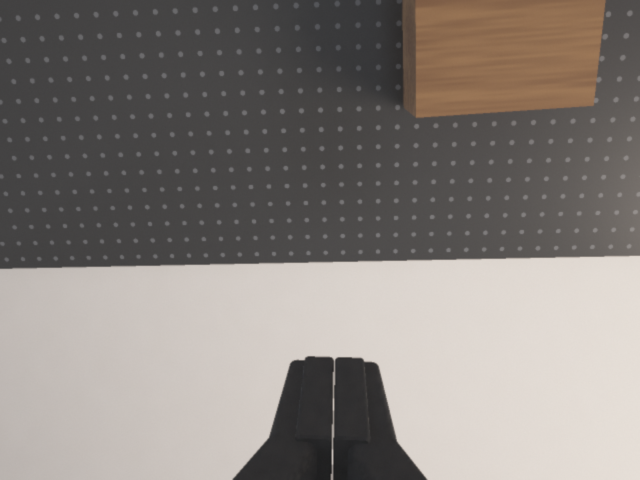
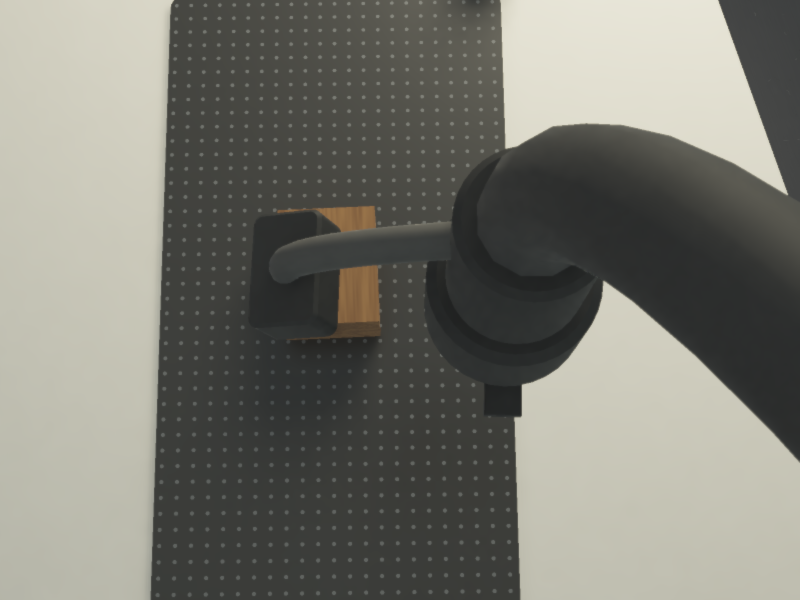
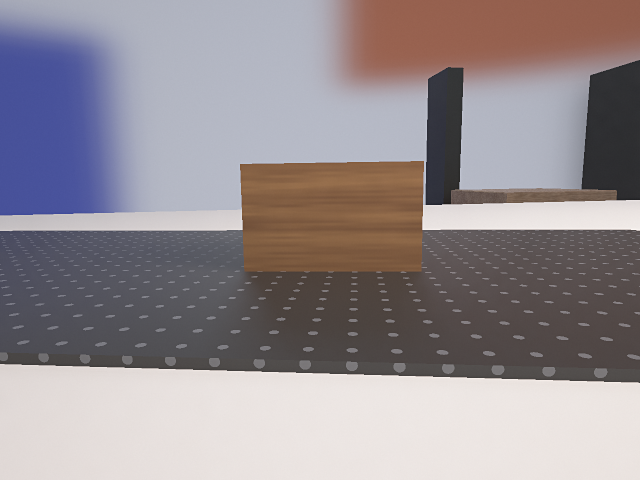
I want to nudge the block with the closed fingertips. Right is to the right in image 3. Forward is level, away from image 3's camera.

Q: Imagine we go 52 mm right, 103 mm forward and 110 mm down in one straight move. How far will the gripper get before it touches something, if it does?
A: About 148 mm
